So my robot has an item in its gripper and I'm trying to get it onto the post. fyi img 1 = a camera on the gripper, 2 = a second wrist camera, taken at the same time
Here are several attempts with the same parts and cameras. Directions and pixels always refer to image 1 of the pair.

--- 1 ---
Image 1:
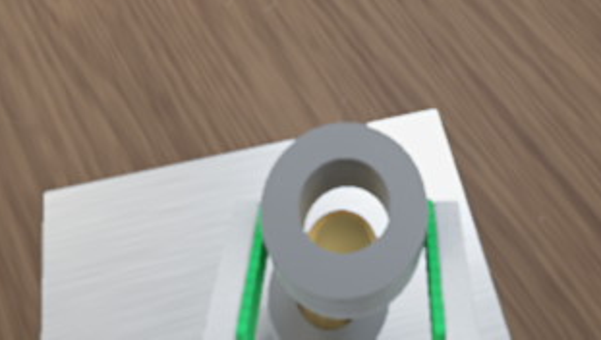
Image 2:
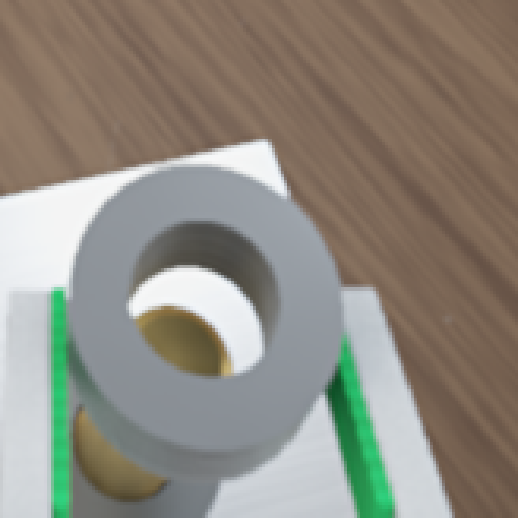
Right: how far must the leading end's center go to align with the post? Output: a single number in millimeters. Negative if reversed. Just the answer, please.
0.0

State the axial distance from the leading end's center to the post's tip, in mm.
10.4

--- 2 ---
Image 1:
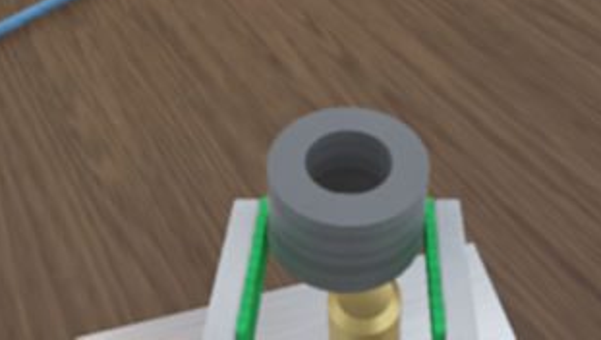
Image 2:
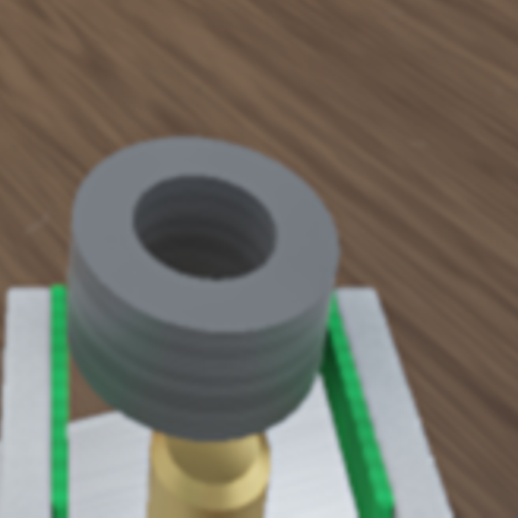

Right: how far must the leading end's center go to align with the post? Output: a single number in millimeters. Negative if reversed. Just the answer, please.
3.7

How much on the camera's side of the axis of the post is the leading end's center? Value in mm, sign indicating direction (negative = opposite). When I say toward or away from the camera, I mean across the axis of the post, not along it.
-0.3

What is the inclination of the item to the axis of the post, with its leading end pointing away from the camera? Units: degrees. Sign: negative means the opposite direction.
-4

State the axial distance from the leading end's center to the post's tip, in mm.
21.1

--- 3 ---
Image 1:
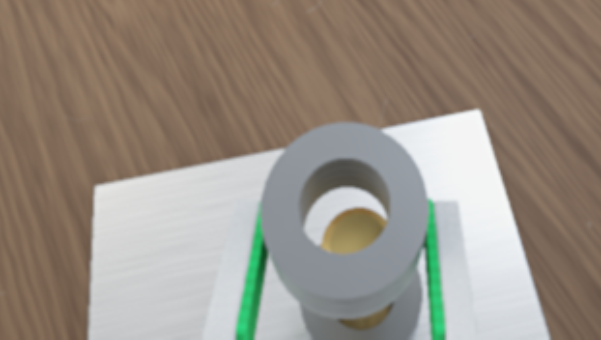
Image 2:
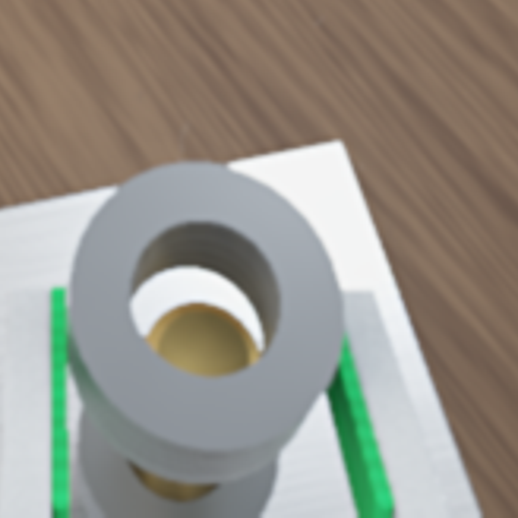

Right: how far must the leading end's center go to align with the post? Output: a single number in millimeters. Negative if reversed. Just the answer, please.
2.3

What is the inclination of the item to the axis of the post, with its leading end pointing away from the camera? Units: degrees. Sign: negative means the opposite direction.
0

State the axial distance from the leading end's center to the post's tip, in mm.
8.9

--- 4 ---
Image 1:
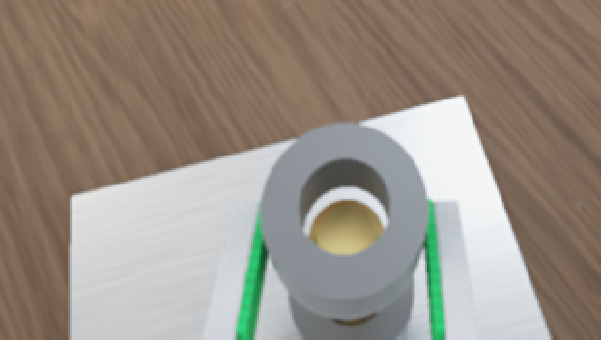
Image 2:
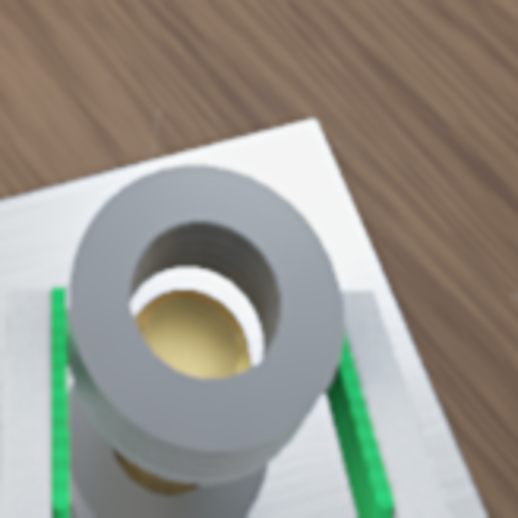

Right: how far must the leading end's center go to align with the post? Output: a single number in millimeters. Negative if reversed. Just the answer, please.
-0.1

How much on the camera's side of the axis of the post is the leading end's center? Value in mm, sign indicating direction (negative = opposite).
-0.1

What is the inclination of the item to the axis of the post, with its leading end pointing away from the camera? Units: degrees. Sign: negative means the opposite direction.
0

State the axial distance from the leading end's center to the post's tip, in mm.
2.6

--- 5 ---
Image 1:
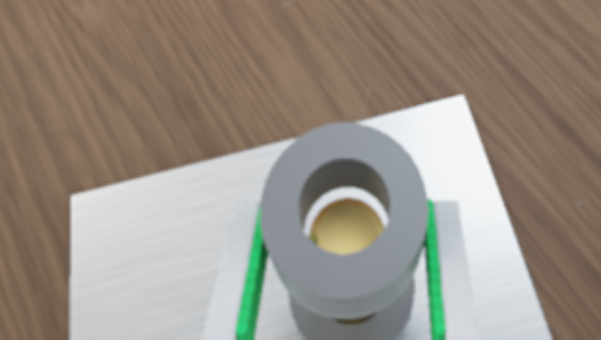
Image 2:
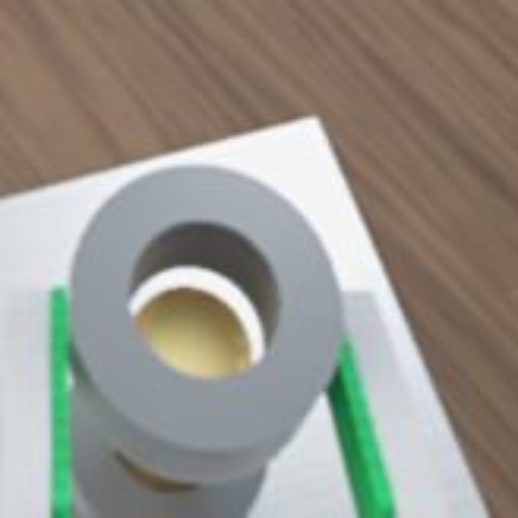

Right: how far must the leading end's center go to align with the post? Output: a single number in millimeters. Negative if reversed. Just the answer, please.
0.0

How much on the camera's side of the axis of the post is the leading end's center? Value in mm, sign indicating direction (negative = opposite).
0.0

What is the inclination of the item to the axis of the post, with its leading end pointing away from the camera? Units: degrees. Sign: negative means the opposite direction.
0

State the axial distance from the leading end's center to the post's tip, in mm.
2.2
